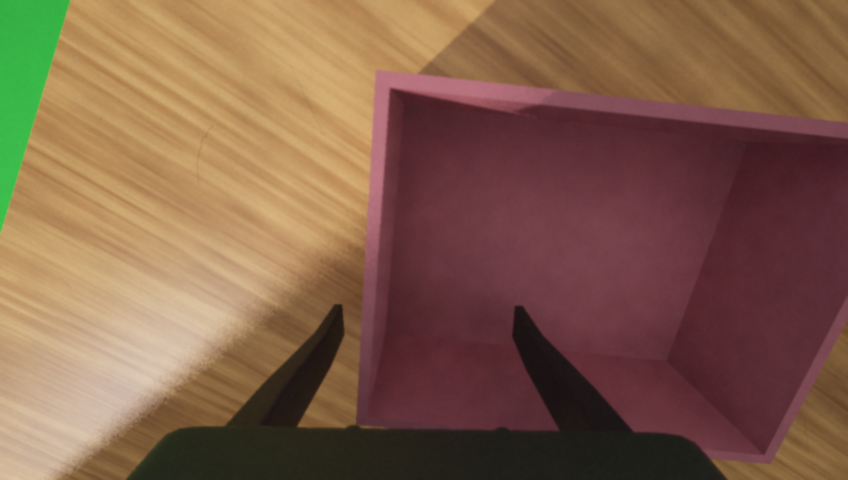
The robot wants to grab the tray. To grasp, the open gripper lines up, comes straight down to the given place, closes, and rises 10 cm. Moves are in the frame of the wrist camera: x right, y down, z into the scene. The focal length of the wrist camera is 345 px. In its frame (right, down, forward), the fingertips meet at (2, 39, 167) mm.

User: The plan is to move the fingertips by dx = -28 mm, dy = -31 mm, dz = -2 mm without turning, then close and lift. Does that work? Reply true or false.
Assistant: true
